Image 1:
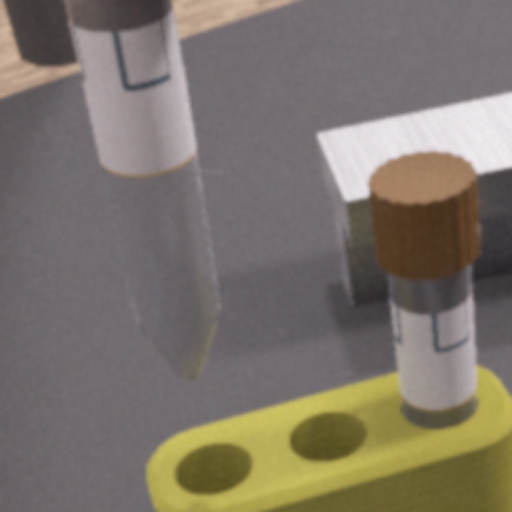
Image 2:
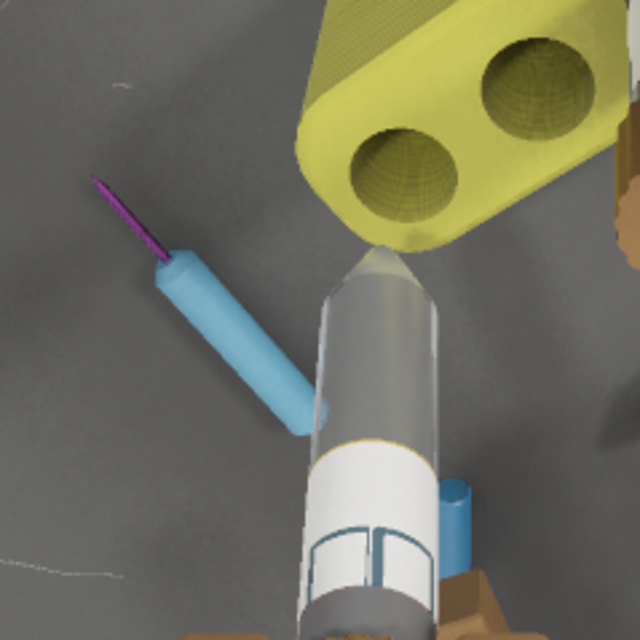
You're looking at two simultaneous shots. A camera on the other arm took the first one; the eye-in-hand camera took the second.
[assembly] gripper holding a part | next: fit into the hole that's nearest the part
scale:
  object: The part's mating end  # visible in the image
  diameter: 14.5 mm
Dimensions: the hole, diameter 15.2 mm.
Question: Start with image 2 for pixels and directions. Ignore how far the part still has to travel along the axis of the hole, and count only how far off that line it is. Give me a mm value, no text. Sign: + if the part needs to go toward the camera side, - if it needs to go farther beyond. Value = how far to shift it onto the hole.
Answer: -1

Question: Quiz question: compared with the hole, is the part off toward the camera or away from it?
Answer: Toward it

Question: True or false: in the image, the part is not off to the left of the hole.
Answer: False

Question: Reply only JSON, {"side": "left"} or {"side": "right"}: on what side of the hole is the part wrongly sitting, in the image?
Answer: {"side": "left"}

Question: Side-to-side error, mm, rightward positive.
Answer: -1 mm

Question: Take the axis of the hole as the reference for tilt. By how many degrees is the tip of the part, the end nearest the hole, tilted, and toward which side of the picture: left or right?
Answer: 4° to the left
